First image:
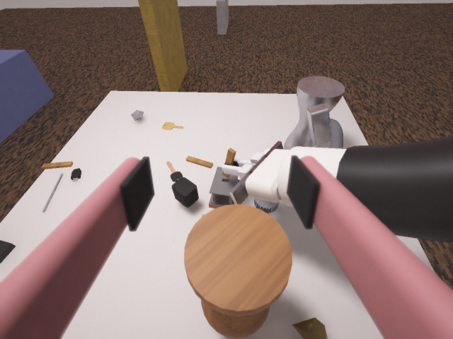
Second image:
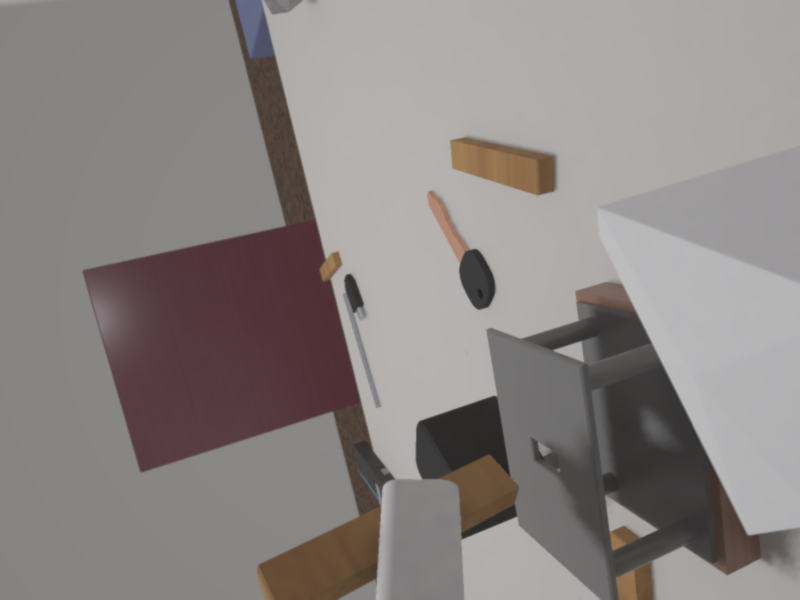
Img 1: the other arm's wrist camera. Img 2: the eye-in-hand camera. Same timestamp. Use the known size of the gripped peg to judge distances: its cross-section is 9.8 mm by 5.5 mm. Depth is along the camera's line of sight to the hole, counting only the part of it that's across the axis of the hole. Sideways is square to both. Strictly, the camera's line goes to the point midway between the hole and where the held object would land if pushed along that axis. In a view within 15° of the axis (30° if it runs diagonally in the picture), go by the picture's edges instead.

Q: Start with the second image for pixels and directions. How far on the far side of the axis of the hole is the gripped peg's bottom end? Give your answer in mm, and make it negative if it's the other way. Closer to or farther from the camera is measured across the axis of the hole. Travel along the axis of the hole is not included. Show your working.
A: The second image: leading end at [503, 478], hole at [545, 458]
The first image: leading end at [226, 175], hole at [225, 180]
Let g be the gap along the axis, d the offset away from the second image's camera, and s the offset downward in the second image
s ≈ 0.7 mm
In the second image it looks 9.7 mm out along the axis: 0.9 g + 0.43 d = 9.7
In the first image it looks 1.1 mm across the axis (right is positive): -0.95 d + 0.32 s = 1.1
Solving: g = 11.2 mm, d = -0.9 mm
Final answer: -0.9
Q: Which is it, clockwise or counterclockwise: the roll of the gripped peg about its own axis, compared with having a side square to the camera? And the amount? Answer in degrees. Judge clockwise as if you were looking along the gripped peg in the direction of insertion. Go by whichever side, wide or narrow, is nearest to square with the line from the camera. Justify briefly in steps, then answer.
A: Across its leading end, its midline runs from [490, 463] to [517, 493]
Square to the camera, that would run from [493, 458] to [513, 497]
So it's rolled about 29° counterclockwise
Final answer: Counterclockwise, 29°
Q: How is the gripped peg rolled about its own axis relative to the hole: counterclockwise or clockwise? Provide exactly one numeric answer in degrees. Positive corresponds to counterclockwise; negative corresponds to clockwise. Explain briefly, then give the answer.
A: Across its leading end, its midline runs from [490, 463] to [517, 493]
Matched to the hole, that would run from [490, 471] to [517, 485]
So it's rolled about 27° clockwise
Final answer: -27
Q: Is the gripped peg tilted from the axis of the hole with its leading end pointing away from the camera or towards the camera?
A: Away
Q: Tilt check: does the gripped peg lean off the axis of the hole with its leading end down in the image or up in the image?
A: Up
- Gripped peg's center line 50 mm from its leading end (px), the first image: [231, 151]
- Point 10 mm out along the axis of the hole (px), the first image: [225, 175]
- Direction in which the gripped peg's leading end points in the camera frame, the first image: [-0.15, 0.65, 0.75]
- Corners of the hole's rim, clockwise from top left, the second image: [530, 438], [556, 454], [560, 479], [534, 461]
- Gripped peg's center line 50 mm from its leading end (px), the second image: [282, 590]
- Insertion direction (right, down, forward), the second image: [0.92, -0.25, 0.31]
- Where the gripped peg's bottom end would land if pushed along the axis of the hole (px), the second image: [548, 460]
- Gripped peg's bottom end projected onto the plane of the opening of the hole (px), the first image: [226, 180]
